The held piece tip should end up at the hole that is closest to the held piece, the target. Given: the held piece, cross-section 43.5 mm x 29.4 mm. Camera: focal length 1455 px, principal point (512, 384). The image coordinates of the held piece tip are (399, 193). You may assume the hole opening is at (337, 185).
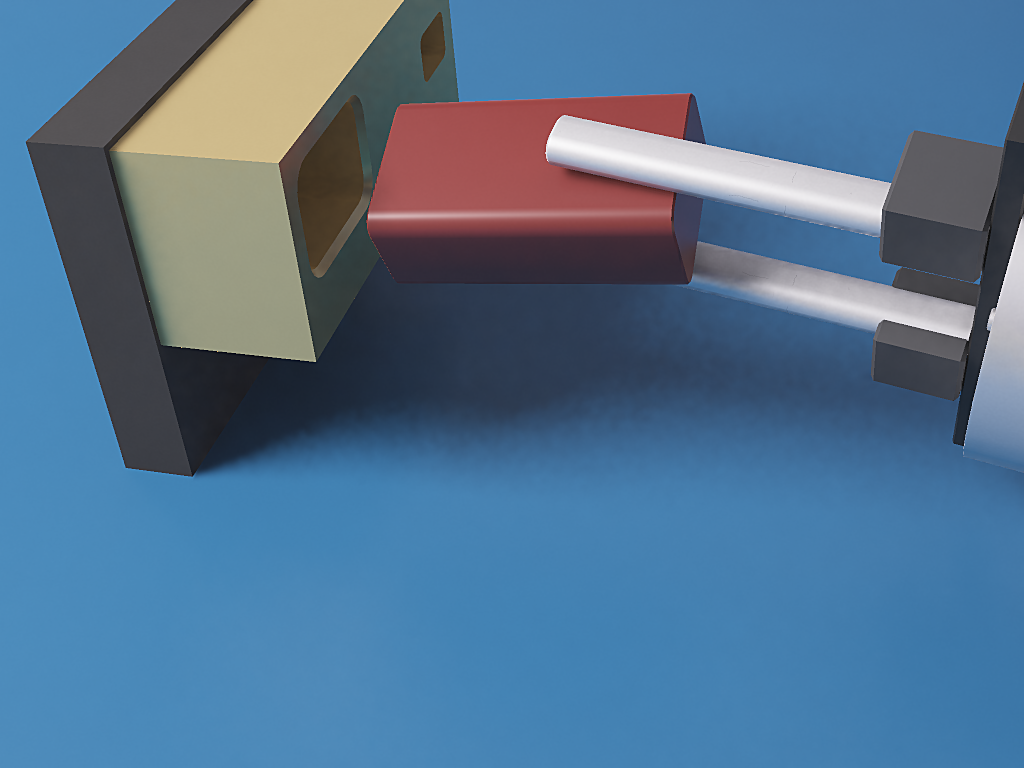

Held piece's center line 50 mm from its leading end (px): (577, 190)
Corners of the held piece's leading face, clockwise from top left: (399, 98), (430, 165), (398, 288), (363, 226)
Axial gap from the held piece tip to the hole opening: 18 mm
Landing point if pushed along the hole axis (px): (336, 188)
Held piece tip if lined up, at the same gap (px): (400, 189)
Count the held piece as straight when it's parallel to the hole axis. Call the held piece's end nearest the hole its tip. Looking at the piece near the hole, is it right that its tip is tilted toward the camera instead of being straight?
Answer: No
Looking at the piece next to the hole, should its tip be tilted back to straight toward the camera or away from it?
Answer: Its tip should be tilted back toward the camera.
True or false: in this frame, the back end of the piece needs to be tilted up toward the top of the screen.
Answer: False
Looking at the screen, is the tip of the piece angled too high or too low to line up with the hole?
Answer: Too low
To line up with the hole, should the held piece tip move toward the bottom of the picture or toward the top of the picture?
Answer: Up
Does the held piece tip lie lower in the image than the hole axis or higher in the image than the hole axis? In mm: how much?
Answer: Lower, 1 mm
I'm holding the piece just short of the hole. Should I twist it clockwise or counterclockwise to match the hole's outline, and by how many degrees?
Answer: Clockwise, 22 degrees.
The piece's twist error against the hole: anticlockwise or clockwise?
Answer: The twist error is anticlockwise.
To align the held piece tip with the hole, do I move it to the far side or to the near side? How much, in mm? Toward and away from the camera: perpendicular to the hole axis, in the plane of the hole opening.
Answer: Far side, 1 mm
